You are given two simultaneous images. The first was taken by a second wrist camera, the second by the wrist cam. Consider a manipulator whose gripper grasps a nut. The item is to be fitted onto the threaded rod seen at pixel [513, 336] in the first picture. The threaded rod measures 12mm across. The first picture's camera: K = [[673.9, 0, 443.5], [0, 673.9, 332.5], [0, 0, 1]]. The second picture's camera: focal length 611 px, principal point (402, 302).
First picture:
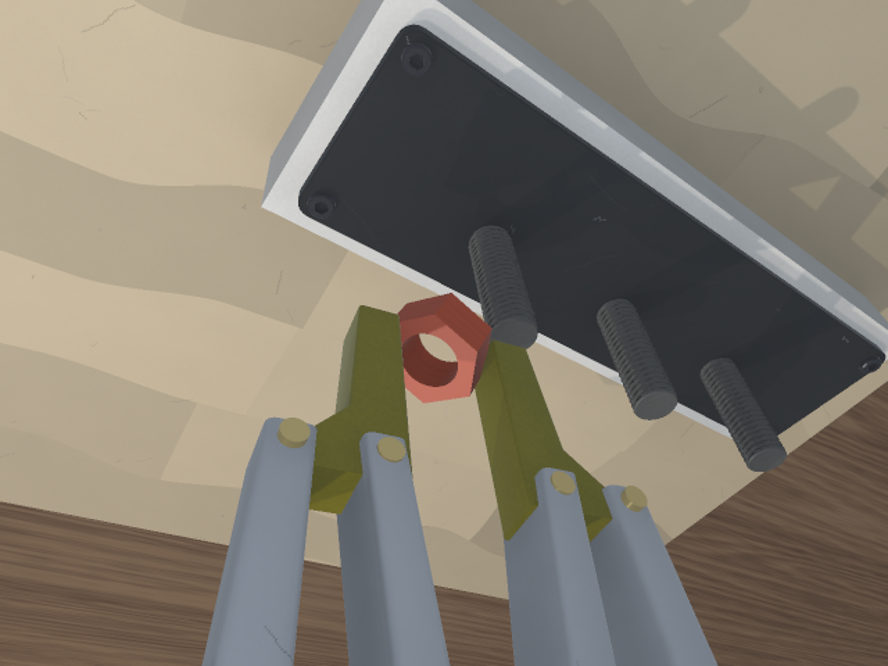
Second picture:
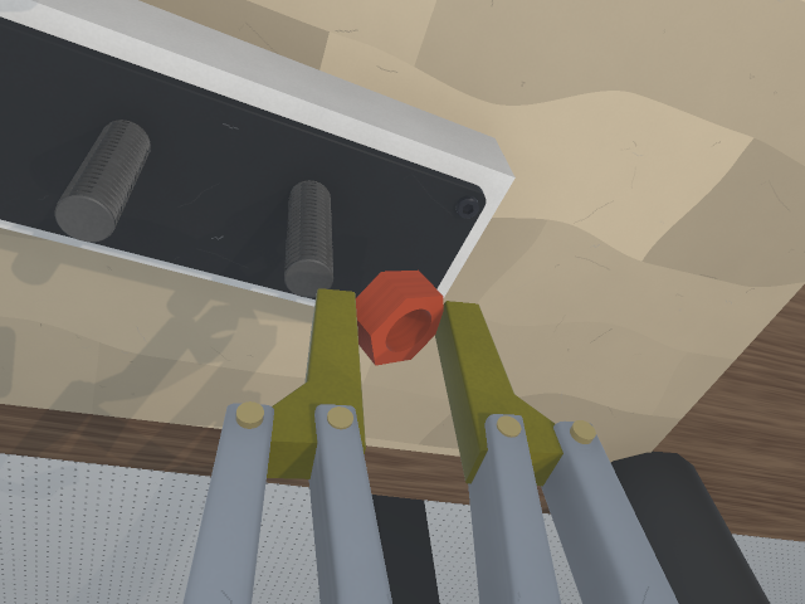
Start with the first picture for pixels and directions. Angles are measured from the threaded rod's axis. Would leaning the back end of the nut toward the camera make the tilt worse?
Yes
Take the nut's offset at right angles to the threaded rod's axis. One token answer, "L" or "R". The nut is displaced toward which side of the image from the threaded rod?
L
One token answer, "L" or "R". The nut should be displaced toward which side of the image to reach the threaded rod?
R
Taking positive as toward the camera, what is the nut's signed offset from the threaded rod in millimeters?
+10.0 mm
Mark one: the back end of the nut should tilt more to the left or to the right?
right
